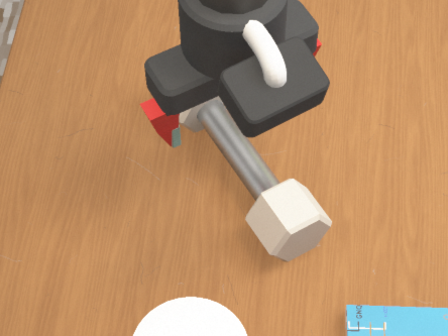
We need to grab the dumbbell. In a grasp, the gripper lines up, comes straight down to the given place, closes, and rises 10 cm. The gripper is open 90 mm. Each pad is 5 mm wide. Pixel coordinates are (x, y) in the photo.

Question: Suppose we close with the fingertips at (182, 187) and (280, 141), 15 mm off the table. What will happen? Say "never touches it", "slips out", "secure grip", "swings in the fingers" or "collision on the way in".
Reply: secure grip
